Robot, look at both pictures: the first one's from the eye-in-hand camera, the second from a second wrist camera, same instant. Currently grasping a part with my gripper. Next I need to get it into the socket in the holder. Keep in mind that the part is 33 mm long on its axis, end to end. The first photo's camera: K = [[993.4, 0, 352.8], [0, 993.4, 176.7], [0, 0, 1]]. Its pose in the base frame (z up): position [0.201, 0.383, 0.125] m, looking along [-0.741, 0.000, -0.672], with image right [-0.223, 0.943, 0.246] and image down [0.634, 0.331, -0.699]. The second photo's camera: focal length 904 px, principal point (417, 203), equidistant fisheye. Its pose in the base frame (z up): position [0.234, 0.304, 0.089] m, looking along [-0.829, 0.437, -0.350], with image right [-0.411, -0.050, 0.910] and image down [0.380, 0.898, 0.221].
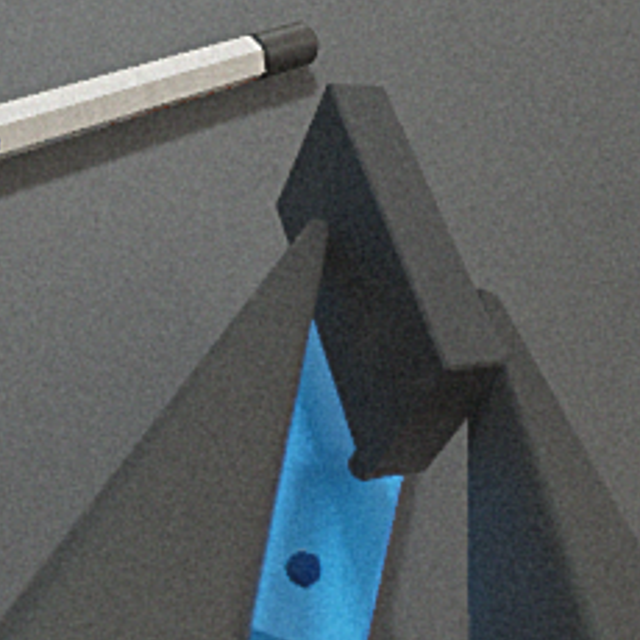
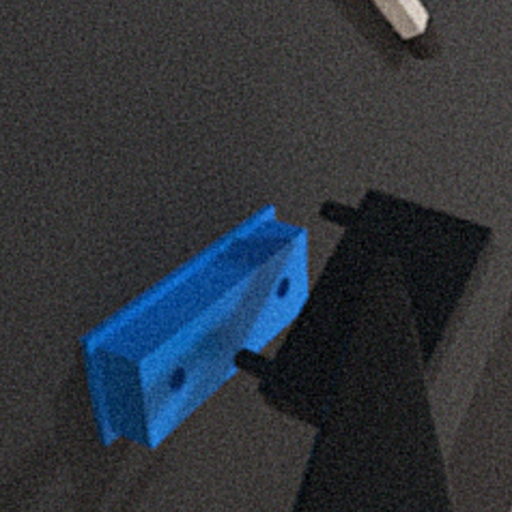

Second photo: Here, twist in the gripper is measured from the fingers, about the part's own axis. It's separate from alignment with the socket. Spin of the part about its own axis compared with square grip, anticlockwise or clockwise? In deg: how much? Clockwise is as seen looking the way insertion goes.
32 deg anticlockwise

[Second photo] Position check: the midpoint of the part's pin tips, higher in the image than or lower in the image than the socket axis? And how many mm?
11 mm higher

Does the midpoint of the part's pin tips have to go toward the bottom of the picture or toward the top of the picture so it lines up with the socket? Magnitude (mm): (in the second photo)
11 mm down

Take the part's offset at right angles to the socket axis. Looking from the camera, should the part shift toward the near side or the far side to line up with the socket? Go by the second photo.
Near side

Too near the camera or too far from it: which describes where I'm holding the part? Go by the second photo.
Too far from it.

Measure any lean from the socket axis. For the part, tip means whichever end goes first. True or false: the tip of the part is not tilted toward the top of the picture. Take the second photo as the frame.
False

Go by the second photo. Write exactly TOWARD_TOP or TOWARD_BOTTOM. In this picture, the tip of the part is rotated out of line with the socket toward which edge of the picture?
TOWARD_TOP

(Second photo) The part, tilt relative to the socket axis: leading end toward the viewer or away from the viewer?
toward

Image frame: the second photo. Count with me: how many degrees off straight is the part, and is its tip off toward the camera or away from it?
3 degrees, toward the camera.

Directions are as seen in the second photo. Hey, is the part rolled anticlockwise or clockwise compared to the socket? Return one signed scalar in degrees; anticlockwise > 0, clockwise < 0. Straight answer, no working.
+32

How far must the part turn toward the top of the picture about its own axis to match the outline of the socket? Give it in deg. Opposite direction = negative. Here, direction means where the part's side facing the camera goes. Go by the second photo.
+32
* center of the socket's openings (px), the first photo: (336, 452)
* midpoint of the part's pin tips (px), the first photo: (325, 360)
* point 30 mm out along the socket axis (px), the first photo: (398, 315)
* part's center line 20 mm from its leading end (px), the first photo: (374, 272)
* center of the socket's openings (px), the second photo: (234, 330)
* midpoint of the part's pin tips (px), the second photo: (281, 280)
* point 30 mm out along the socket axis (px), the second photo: (388, 381)
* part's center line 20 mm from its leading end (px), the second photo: (380, 317)
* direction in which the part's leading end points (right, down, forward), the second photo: [-0.91, -0.30, 0.30]
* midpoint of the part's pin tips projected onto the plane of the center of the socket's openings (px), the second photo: (268, 276)
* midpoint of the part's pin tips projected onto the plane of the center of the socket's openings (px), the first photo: (320, 371)
